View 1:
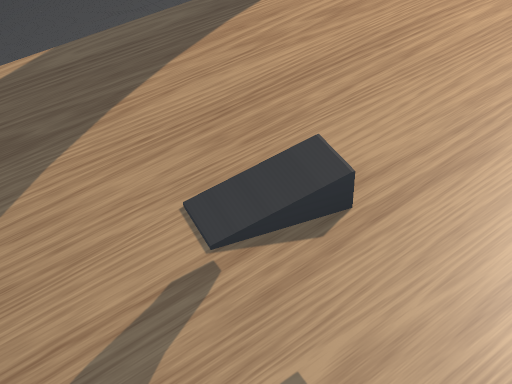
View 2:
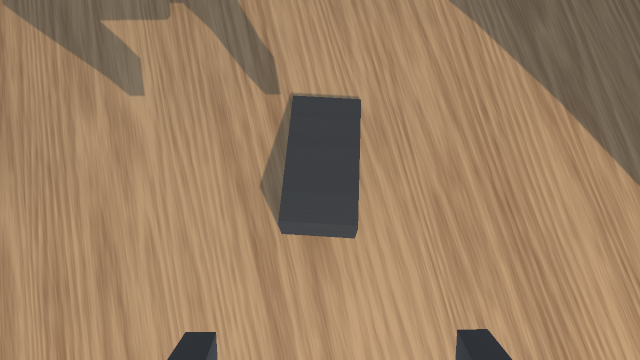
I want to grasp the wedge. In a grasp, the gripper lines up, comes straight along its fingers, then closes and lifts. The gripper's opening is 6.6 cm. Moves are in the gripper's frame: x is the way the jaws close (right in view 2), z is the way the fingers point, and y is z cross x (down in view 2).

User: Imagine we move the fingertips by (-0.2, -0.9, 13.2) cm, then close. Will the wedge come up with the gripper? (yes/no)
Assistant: no

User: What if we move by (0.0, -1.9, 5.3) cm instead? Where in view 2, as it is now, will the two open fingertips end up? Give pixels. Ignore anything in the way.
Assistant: (242, 231) and (420, 229)

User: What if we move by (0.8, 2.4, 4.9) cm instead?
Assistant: (267, 341) and (441, 340)

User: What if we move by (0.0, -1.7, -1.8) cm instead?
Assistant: (199, 337) and (479, 334)

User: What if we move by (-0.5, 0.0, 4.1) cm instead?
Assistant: (225, 293) and (411, 291)
